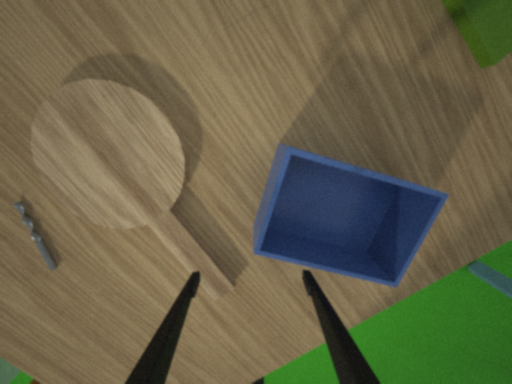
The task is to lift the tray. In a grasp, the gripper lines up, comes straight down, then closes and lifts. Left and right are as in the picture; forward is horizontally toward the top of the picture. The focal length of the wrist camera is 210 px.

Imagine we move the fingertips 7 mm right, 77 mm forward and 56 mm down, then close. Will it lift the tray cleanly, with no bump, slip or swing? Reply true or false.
false
